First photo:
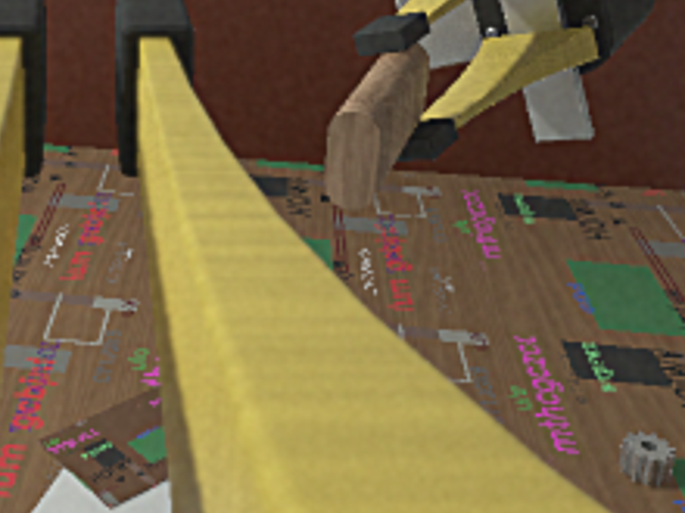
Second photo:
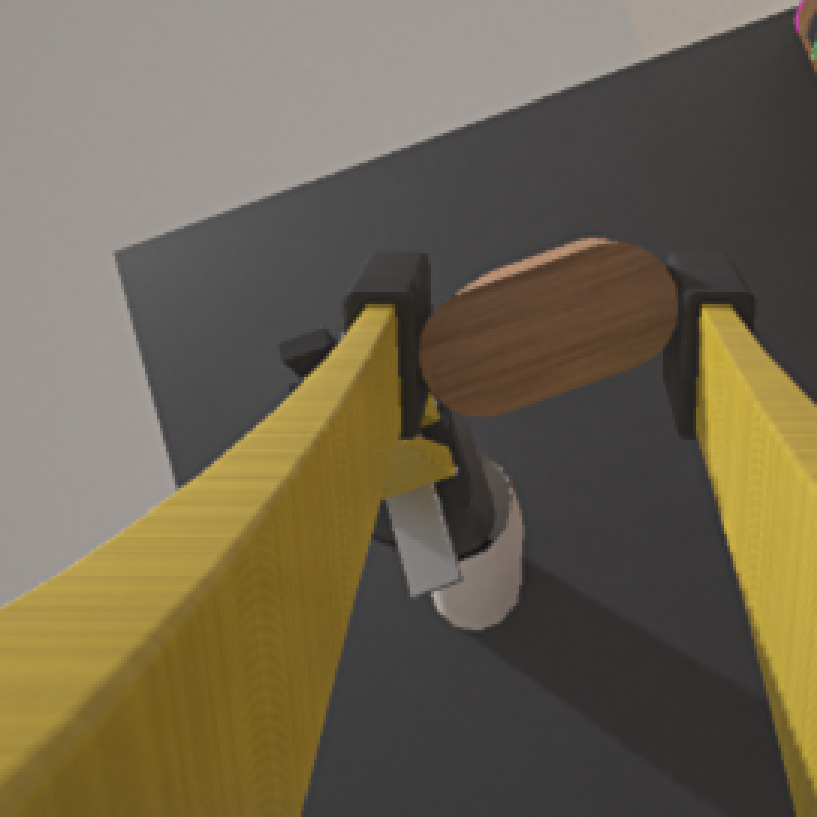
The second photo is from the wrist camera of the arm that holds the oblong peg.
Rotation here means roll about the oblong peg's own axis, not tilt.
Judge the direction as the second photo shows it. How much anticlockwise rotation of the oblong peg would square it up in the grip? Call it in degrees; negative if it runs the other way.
-20
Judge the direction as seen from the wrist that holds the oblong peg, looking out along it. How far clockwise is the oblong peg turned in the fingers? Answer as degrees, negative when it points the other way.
-20
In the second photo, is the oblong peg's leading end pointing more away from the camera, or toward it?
away
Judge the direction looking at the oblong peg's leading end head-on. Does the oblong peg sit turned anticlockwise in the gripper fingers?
no
